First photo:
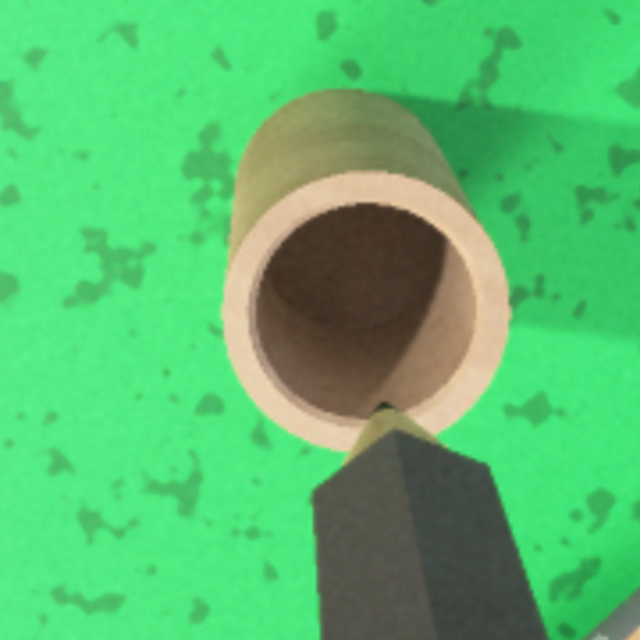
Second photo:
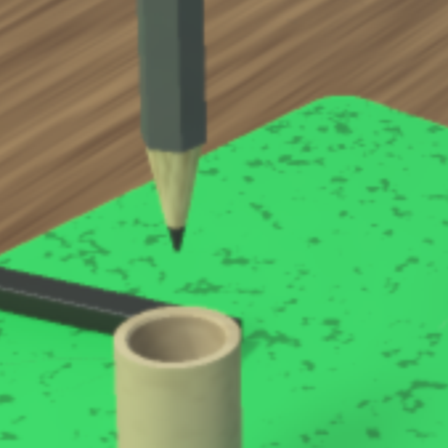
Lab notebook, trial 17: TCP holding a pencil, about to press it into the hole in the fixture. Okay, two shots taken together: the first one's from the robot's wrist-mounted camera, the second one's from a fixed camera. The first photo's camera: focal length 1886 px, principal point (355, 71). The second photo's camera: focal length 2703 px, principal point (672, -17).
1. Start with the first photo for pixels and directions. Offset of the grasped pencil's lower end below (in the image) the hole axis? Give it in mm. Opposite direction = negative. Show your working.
Leading end at (384, 410), hole at (366, 313)
Gap along the axis ≈ 16.4 mm
Pushed straight in, it lands at (370, 340)
Its miss has a component of 26.9 px down in the image
Scale that way ≈ 13.97 px/mm
Offset = 26.9 / 13.97 = 1.9 mm
Answer: 1.9

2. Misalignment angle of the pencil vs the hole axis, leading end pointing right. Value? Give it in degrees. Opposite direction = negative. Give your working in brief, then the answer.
Leading end at (384, 410)
30 mm back along its center line: (423, 611)
If it were straight, that would be at (423, 605)
The difference has a component of 0.3 px left
At about 21.89 px/mm, that's 0.3 / 21.89 = 0.0 mm
Its back end leans asin(0.0 / 30) = 0° that way
Answer: 0

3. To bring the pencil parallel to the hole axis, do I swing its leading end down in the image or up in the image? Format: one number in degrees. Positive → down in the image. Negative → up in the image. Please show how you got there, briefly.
Leading end at (384, 410)
30 mm back along its center line: (423, 611)
If it were straight, that would be at (423, 605)
The difference has a component of 5.6 px down in the image
At about 21.05 px/mm, that's 5.6 / 21.05 = 0.3 mm
Its back end leans asin(0.3 / 30) = 1° that way, so its leading end points up in the image
Answer: 1

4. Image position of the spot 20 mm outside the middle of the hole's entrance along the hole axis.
(383, 396)

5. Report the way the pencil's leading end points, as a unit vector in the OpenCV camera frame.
[-0.04, -0.13, 0.99]

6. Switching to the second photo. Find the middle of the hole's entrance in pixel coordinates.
(177, 336)

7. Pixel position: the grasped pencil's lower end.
(177, 250)

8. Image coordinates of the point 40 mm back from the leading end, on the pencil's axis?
(170, 17)

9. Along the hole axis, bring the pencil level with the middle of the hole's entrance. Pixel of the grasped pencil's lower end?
(179, 342)
